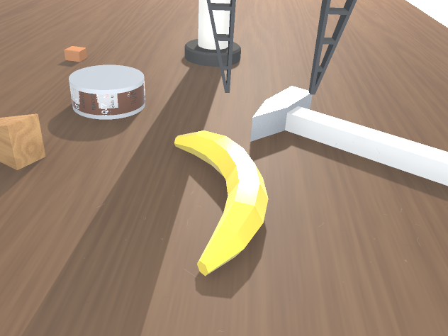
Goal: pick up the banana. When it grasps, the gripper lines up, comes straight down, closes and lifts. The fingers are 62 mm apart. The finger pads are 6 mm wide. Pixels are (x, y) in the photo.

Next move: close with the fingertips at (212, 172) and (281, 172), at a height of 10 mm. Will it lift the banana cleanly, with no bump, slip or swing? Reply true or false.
true
